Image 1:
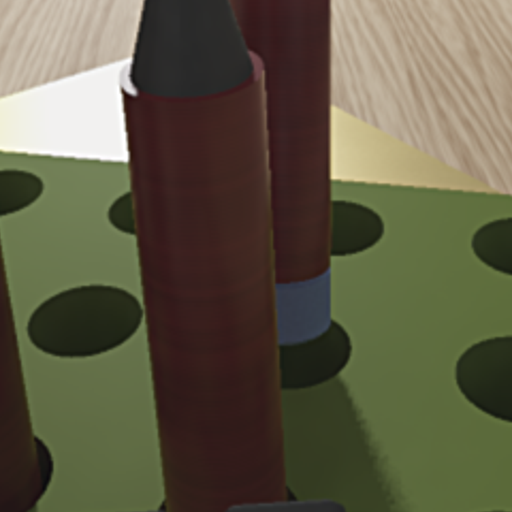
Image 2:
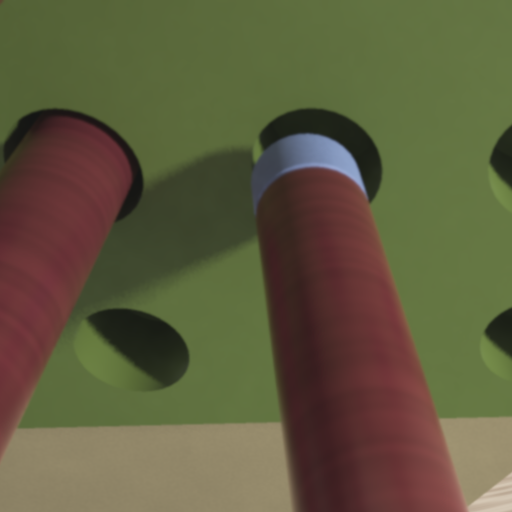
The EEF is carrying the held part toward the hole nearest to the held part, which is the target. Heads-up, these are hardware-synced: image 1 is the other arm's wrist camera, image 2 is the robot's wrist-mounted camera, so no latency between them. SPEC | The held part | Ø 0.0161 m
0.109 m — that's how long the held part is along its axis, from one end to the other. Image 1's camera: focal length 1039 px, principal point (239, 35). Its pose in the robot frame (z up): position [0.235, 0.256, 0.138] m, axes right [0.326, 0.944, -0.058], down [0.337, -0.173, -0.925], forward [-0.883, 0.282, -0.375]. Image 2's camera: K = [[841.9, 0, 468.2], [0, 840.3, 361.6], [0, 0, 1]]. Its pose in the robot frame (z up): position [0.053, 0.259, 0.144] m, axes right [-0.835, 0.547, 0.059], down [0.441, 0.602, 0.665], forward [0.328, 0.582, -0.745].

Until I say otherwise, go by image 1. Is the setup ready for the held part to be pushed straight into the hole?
No. Tilt the held part's rear end 2° to the left and 11° nearer to the camera, pivoting on its leading end. Then slide it straight in.
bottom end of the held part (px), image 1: (281, 324)
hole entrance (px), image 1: (290, 347)
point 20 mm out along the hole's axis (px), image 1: (285, 244)
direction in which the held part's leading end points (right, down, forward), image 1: [0.01, 0.98, 0.20]
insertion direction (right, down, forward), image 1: [0.06, 0.93, 0.37]
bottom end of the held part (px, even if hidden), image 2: (305, 180)
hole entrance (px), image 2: (317, 169)
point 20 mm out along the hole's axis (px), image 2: (306, 240)
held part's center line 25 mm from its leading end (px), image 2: (326, 274)
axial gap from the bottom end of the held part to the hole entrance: 5 mm
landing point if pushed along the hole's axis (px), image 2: (308, 163)
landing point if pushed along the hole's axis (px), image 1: (282, 351)
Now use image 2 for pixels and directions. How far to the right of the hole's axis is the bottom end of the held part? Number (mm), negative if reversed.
-1
